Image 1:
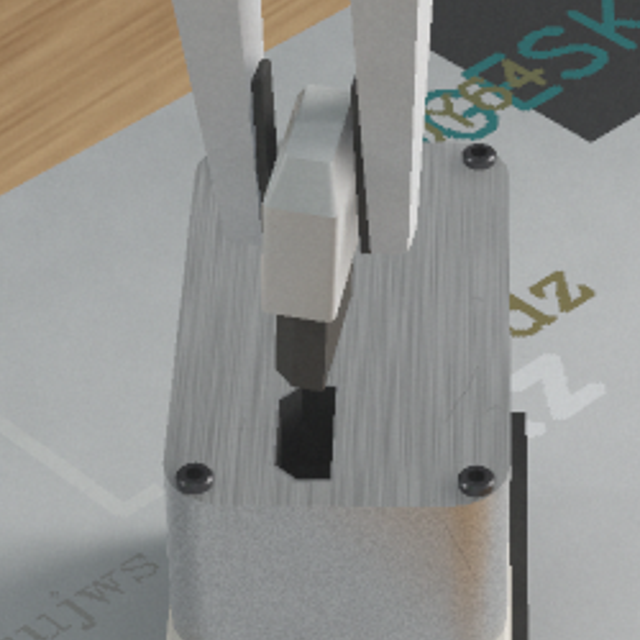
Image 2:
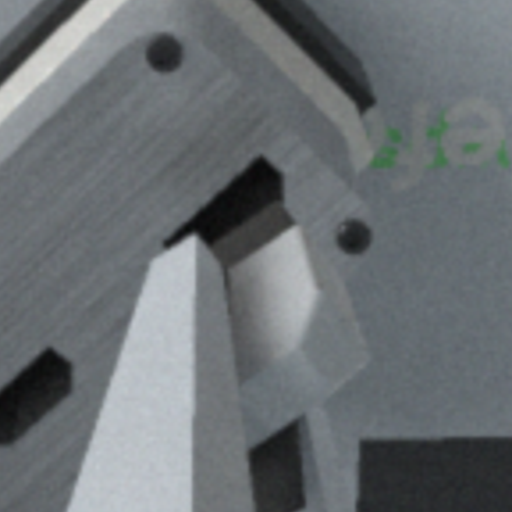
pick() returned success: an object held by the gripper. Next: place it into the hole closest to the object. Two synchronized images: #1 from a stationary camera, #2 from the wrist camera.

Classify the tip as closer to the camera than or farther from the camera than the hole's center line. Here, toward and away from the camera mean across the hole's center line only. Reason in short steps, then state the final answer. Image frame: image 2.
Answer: Image 2: tip at (233, 262), hole at (229, 216)
Image 1: tip at (311, 340), hole at (305, 432)
Let g be the gap along the axis, d the offset away from image 2's camera, and s the offset to the right in image 2
s ≈ 0.1 mm
In image 2 it looks 7.0 mm out along the axis: 0.42 g + 0.91 d = 7.0
In image 1 it looks 14.8 mm out along the axis: 0.76 g + 0.45 d - 0.47 s = 14.8
Solving: g = 20.6 mm, d = -1.8 mm
So: closer
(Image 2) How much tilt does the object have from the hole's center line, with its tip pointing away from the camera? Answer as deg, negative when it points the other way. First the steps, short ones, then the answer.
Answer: If it were straight, the object would be seen about 27° from end-on
It's seen about 22° from end-on
Its back end leans 27 - 22 = 5° closer to the camera, so its tip points farther from the camera
So: 5
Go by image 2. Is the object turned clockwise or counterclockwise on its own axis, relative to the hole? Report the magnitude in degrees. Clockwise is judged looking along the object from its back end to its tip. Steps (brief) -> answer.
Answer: Across its tip, its midline runs from (172, 303) to (294, 220)
Matched to the hole, that would run from (180, 312) to (287, 212)
So it's rolled about 9° clockwise
So: clockwise, 9°
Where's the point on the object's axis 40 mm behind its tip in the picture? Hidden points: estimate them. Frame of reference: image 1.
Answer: (318, 152)
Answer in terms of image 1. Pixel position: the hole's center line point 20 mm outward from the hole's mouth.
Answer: (303, 338)
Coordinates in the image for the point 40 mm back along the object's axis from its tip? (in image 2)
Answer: (251, 387)
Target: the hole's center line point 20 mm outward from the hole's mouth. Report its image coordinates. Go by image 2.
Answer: (233, 271)
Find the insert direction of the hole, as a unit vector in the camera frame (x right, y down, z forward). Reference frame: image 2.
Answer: [-0.03, -0.32, 0.95]
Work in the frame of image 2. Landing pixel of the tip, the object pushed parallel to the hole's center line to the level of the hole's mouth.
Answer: (229, 205)
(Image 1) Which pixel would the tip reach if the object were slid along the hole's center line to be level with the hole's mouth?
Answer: (313, 437)
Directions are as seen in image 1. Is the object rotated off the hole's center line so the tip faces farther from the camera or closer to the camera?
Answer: farther
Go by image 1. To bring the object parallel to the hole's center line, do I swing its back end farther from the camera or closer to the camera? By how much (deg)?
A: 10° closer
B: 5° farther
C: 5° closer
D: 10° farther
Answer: B
